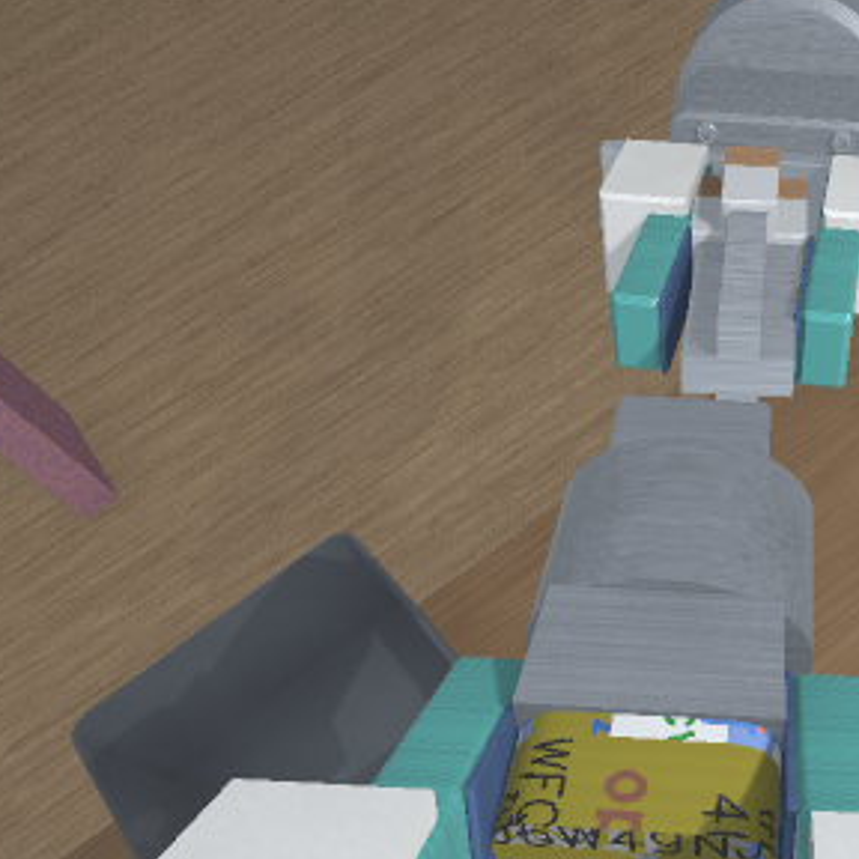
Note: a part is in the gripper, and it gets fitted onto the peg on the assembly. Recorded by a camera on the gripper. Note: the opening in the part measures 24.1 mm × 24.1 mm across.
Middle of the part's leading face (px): (695, 461)
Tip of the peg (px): (737, 376)
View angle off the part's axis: 36.3°
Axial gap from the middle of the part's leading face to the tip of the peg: 26.4 mm
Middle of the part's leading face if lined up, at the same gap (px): (730, 459)
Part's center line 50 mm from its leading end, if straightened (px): (670, 671)
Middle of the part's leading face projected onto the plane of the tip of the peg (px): (705, 379)

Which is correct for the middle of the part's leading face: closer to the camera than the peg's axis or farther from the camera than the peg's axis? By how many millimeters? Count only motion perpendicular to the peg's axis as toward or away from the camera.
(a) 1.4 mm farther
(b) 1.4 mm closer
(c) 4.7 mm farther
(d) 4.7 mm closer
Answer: a

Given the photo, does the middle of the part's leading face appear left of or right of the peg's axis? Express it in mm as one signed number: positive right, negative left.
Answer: -6.3

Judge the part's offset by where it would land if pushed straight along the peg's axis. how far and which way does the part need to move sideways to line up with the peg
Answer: 6.3 mm right

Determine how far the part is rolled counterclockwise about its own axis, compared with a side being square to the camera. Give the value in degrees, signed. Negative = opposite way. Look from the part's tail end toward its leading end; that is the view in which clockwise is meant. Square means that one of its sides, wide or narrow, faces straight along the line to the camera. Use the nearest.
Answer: 7.0
